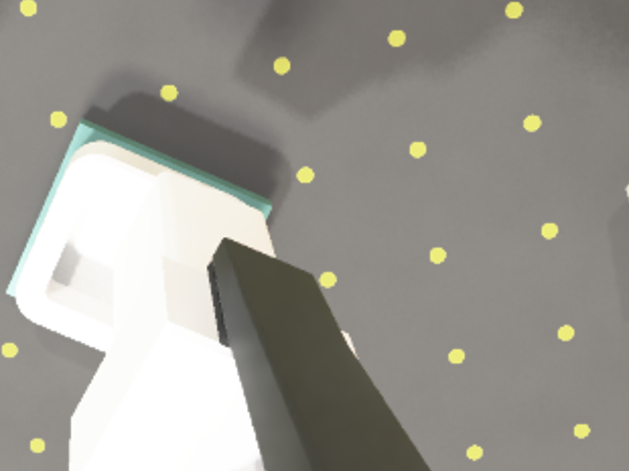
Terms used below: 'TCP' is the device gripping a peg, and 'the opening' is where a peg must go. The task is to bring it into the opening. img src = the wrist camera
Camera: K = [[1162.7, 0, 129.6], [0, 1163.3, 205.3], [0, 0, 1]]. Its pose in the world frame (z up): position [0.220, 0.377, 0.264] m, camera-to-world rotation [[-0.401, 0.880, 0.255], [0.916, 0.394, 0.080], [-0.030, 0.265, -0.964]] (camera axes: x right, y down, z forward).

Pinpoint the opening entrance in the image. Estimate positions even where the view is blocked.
(110,272)

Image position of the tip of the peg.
(187,238)

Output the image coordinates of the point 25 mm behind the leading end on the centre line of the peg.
(197,303)

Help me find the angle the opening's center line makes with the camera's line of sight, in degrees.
19

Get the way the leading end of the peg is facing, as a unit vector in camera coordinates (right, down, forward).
[-0.02, -0.42, 0.91]

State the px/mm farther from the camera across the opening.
4.3

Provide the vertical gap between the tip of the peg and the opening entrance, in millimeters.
31.6

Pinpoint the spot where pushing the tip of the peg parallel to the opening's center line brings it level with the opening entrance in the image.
(185,195)

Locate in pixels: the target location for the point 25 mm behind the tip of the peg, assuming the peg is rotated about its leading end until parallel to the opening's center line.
(190,281)

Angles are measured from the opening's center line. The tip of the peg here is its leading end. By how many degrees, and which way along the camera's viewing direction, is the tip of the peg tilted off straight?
9° toward the camera

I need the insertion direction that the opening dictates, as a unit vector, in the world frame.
[0.00, 0.00, -1.00]

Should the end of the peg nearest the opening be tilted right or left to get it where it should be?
right

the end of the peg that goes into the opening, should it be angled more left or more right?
right

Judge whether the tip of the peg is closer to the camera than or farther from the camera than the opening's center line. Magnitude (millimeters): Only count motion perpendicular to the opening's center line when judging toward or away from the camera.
18.5 mm closer

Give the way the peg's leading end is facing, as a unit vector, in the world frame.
[-0.13, -0.11, -0.99]

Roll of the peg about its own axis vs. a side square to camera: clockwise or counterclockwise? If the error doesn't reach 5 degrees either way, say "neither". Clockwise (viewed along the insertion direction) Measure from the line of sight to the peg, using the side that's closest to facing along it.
clockwise

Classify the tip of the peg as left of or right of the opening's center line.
right

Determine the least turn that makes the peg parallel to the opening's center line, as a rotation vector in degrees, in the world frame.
[6, -7, 0]

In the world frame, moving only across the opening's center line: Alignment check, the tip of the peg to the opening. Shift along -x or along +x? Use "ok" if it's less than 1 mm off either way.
+x

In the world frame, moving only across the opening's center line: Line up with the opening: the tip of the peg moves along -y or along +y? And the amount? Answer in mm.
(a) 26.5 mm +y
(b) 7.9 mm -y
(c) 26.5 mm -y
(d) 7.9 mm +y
b
